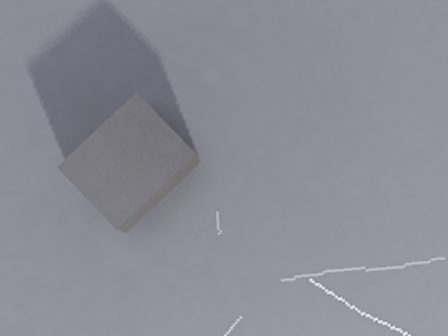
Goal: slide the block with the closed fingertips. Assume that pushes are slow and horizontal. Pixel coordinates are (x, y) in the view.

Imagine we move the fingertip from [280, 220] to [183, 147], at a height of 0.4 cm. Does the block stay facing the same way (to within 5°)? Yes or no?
No
